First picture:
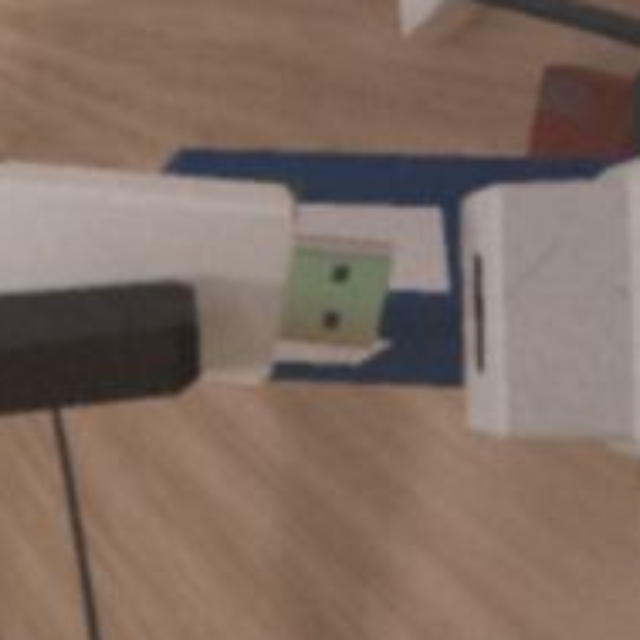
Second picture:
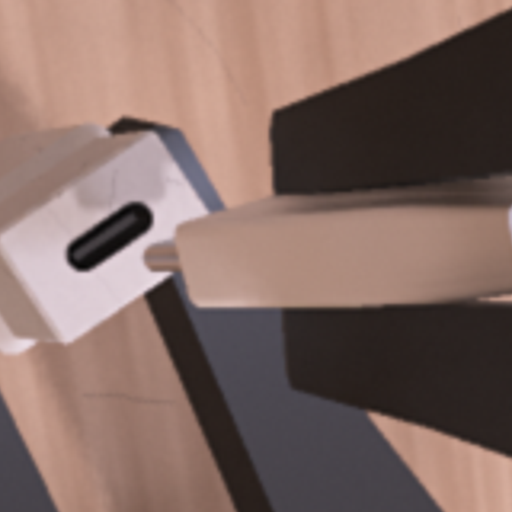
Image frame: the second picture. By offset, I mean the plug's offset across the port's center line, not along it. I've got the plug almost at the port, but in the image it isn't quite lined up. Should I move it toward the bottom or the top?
top

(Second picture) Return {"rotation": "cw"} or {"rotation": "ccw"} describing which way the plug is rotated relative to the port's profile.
{"rotation": "cw"}

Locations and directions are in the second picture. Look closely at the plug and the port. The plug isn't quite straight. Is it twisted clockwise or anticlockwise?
clockwise

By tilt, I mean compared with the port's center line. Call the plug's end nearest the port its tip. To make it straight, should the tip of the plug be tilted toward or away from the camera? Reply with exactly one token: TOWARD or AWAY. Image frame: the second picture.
AWAY

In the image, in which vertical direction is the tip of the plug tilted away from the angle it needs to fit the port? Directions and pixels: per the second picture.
Down

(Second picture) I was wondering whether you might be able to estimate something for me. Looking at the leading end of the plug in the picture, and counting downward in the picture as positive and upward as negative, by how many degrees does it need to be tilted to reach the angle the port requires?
-1.8°

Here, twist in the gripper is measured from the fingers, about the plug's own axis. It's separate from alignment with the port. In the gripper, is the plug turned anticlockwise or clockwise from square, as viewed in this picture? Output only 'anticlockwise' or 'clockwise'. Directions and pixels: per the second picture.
anticlockwise

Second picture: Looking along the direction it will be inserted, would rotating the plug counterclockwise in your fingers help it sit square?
No

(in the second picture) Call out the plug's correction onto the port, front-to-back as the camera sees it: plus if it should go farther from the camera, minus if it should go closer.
-2 mm

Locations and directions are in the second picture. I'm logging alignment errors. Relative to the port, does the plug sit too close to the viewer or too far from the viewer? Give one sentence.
It sits too far from the viewer.
